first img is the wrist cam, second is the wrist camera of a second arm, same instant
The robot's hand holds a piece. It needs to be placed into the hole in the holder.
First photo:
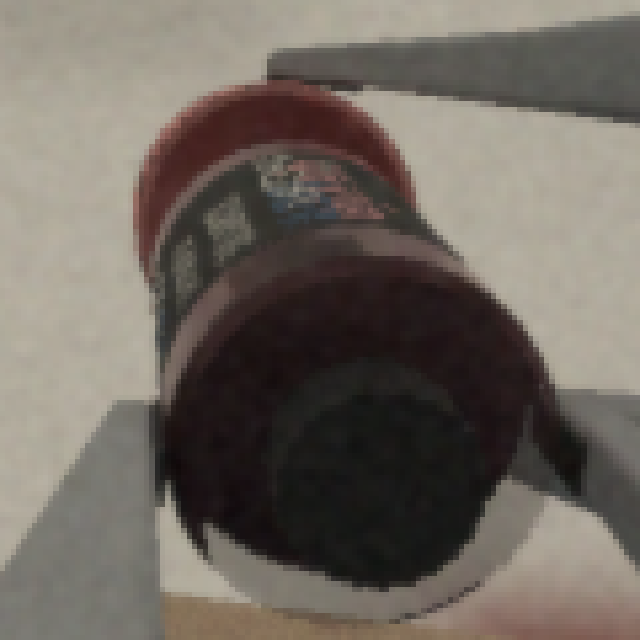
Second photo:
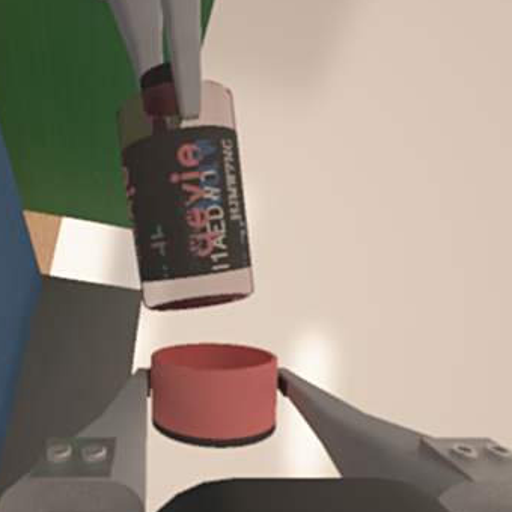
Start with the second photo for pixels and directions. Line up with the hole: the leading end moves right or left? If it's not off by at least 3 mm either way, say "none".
right
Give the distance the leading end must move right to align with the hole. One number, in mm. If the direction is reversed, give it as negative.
6.6
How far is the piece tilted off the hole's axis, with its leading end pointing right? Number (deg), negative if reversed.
7
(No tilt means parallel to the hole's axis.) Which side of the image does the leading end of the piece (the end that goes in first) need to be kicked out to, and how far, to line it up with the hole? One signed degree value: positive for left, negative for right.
7°
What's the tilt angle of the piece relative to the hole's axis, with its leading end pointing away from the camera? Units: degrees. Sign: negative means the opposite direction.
2
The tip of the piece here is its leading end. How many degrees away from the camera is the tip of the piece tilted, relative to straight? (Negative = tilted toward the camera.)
2°
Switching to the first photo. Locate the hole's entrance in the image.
[277, 225]
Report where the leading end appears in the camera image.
[287, 273]
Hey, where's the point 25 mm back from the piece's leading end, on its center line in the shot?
[304, 312]
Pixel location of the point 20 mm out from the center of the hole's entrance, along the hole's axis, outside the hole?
[289, 236]
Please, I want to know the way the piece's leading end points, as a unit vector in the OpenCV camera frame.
[-0.03, -0.22, 0.97]
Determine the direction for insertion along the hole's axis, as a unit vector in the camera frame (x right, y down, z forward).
[-0.03, -0.09, 1.00]
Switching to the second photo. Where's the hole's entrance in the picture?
[212, 354]
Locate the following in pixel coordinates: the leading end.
[198, 301]
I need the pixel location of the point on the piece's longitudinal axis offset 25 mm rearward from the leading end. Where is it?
[191, 247]
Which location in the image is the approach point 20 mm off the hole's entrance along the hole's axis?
[212, 312]
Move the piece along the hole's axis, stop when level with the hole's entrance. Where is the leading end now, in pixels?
[198, 354]
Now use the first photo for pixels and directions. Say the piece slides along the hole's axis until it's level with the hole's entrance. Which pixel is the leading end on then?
[272, 257]
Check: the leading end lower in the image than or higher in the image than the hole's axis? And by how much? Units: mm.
6.6 mm lower
